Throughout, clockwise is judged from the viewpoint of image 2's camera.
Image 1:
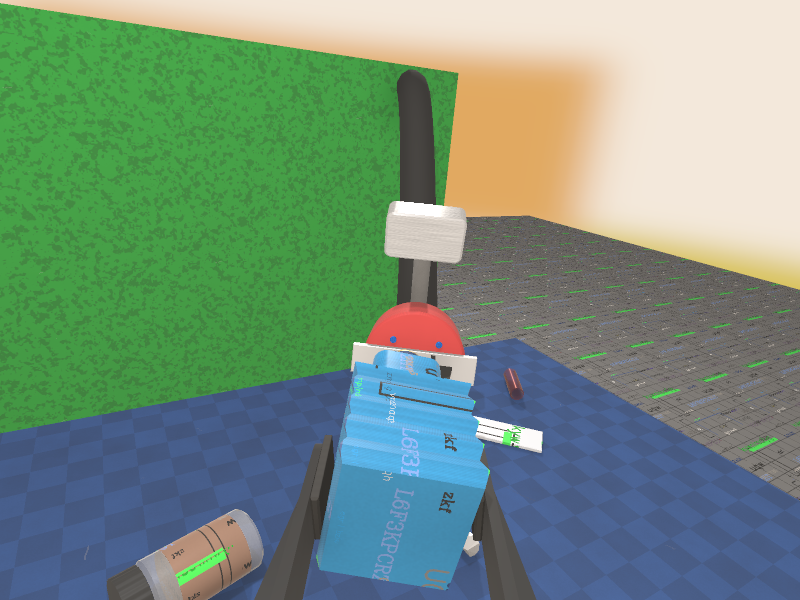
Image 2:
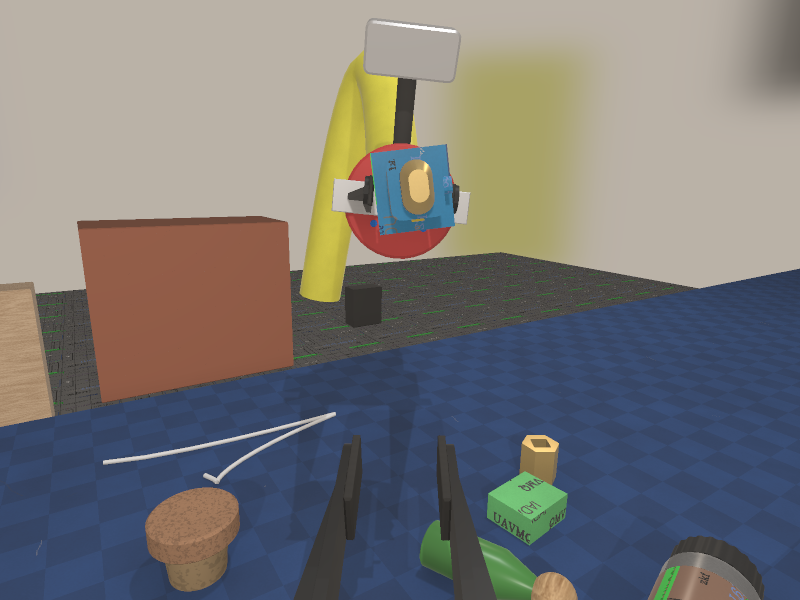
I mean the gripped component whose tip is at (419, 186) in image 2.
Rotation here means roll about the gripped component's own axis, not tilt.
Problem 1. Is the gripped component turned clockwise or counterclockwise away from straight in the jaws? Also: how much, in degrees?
counterclockwise, 12.5 degrees
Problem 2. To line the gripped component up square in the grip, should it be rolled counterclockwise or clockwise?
clockwise
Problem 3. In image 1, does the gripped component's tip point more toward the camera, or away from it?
away
